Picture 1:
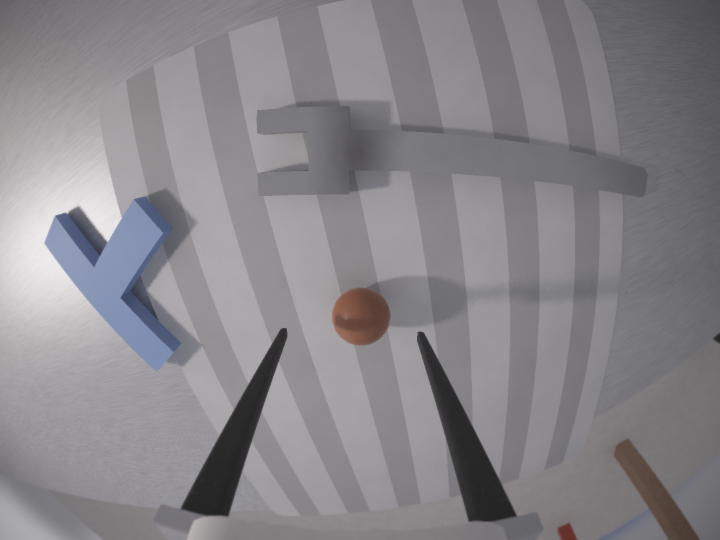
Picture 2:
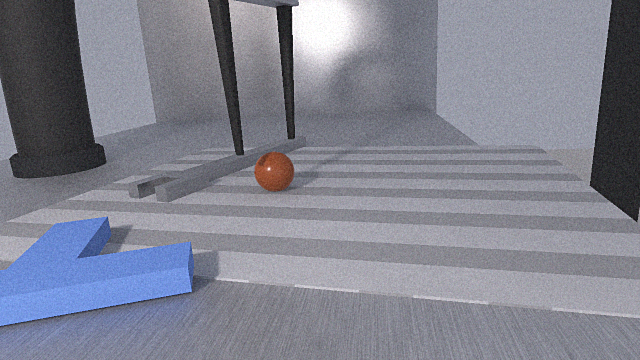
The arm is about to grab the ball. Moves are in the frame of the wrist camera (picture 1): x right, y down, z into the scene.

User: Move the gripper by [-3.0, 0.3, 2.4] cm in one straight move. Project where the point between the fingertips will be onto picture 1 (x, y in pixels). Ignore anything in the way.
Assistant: [297, 330]

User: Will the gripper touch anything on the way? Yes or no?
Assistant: Yes

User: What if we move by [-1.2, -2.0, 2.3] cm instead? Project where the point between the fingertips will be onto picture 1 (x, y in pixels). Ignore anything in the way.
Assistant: [330, 289]

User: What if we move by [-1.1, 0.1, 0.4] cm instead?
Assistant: [330, 335]

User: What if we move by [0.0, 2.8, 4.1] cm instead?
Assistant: [353, 367]

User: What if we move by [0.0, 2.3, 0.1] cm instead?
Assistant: [352, 380]
